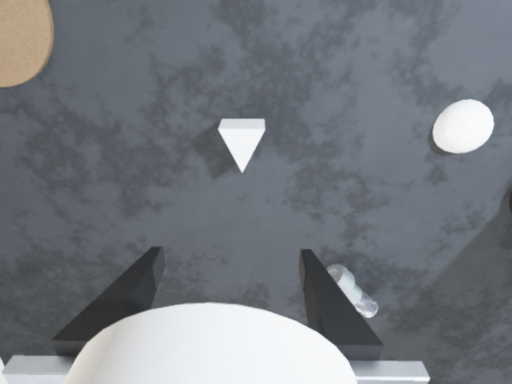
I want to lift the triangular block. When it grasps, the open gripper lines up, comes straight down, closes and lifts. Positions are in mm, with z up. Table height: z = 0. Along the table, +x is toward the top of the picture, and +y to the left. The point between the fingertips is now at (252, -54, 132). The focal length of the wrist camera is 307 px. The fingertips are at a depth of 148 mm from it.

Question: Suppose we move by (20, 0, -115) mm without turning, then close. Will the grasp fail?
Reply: No

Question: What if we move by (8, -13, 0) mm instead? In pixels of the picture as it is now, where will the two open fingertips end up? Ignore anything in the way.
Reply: (189, 242) and (327, 244)

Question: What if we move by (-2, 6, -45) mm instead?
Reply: (175, 210) and (280, 212)

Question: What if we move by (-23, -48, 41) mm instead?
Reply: (264, 369) and (426, 372)

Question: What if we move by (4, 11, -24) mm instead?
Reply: (155, 221) and (273, 223)

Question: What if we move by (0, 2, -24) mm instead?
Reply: (172, 227) and (290, 230)

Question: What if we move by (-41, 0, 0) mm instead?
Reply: (175, 314) and (294, 316)

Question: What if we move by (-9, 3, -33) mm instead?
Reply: (176, 230) and (286, 232)
